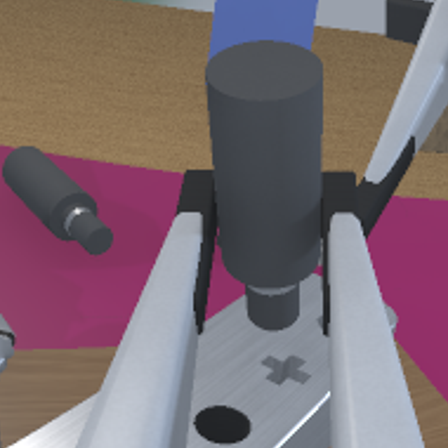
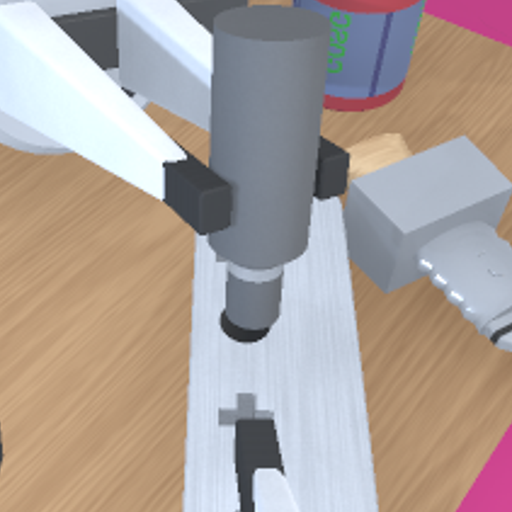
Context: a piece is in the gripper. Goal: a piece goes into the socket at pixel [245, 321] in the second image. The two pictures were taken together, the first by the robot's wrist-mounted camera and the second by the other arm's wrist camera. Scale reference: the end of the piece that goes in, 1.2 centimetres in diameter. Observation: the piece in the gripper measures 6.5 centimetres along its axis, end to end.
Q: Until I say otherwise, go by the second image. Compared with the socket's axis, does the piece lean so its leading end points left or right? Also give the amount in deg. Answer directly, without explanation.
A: Right, 2 degrees
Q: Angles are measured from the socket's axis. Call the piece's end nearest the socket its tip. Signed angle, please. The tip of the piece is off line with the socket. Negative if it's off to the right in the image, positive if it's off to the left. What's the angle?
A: -2°
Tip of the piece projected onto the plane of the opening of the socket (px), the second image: (245, 374)
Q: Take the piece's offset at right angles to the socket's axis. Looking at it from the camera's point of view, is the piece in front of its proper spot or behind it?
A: front
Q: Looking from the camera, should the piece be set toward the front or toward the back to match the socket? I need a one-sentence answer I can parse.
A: It should be set toward the back.
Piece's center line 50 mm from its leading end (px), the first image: (266, 138)
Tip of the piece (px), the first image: (273, 312)
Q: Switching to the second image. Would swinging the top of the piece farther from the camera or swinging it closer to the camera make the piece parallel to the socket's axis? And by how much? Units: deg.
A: Closer, 16 degrees
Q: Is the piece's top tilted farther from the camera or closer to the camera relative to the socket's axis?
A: Farther
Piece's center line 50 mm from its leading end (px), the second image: (266, 101)
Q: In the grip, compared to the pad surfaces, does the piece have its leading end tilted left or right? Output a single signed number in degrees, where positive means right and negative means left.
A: 0
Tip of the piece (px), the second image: (252, 313)
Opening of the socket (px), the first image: (222, 424)
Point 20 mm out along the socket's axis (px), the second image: (250, 272)
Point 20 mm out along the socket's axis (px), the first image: (230, 361)
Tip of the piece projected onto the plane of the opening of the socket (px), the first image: (260, 392)
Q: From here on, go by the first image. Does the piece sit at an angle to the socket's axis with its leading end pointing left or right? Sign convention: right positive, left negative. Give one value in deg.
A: 8
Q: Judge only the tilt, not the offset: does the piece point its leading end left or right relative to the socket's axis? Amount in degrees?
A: Right, 8 degrees
